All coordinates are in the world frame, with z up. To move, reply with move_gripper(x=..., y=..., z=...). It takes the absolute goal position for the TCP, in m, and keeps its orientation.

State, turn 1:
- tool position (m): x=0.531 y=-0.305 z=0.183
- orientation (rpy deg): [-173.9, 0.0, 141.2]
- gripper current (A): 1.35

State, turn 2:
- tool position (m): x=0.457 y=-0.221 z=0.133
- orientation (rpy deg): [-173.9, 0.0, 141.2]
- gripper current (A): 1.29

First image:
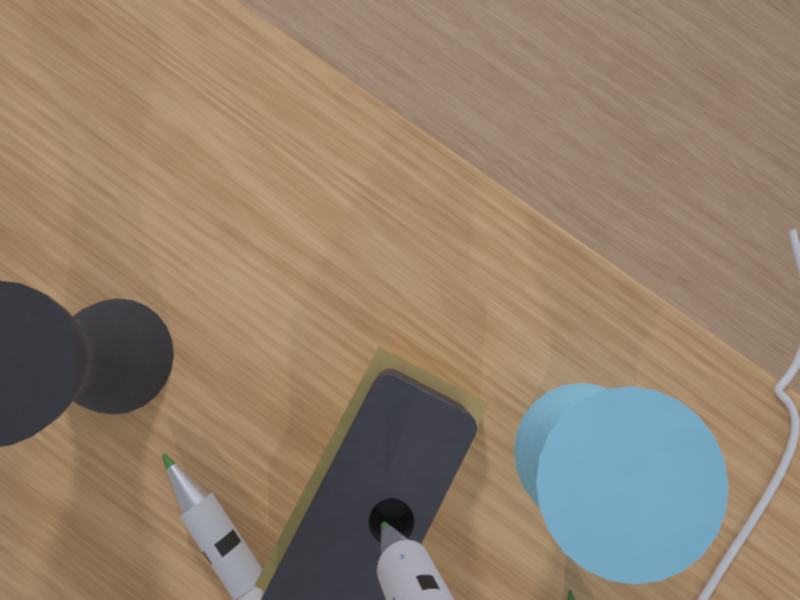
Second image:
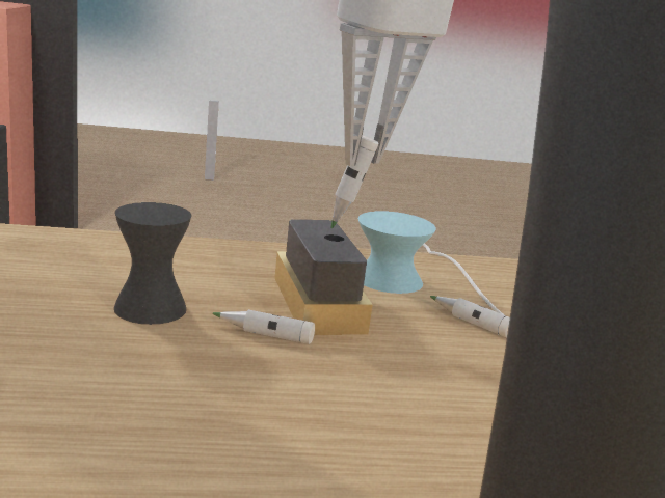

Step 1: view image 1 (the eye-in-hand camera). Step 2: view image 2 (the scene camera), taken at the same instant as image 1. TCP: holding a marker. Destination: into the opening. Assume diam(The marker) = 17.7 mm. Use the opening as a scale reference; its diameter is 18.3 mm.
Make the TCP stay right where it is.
move_gripper(x=0.457, y=-0.221, z=0.133)
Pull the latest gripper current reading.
1.29 A
